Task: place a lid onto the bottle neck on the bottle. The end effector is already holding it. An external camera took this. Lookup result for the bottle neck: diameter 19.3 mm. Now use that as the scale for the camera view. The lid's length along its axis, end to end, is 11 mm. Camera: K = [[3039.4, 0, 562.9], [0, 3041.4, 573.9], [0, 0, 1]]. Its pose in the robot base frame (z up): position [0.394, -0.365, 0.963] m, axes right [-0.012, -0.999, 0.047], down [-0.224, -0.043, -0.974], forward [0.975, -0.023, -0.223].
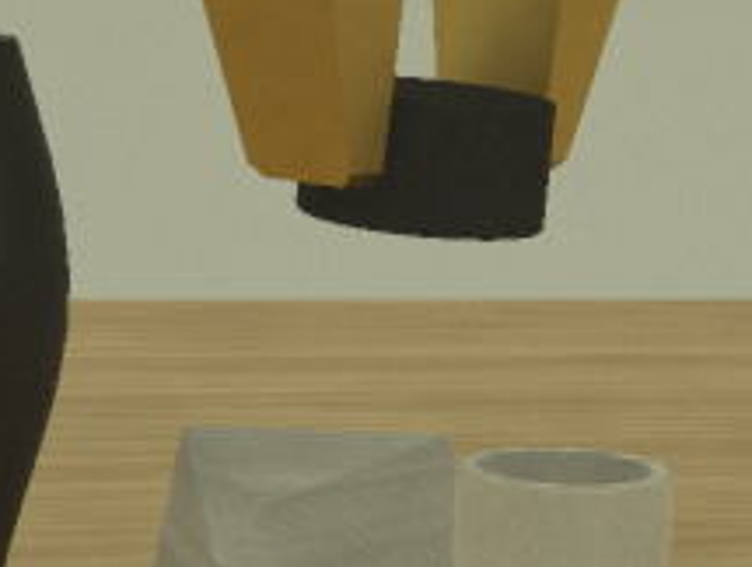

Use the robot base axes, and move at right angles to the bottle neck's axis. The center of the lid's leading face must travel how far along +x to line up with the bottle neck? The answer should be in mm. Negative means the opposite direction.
-10.5

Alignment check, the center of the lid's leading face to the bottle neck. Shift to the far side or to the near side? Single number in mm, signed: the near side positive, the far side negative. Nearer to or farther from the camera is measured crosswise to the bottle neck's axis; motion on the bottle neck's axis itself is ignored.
10.6

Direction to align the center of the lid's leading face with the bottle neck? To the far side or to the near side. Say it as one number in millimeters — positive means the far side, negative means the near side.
-10.6
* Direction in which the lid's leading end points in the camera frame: [-0.11, 0.96, 0.25]
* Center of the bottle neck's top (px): (564, 467)

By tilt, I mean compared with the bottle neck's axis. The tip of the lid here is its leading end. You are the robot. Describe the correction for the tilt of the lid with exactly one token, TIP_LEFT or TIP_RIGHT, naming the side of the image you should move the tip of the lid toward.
TIP_RIGHT

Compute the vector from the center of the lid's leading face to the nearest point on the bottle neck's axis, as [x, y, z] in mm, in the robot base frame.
[-10.5, -14.0, 0.0]
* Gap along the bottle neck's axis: 20.3 mm

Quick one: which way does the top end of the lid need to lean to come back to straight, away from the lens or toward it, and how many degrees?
Away from the lens, 2°
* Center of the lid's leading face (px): (419, 218)

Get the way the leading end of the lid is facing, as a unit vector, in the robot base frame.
[0.03, 0.06, -1.00]
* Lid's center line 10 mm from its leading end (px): (430, 108)

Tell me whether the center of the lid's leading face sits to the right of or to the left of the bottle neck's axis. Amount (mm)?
13.9 mm left

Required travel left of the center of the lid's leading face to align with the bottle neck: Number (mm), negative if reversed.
-13.9

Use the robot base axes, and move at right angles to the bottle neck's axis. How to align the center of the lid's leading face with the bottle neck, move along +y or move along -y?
-y
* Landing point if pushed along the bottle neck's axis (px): (411, 438)
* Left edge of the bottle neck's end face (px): (456, 462)
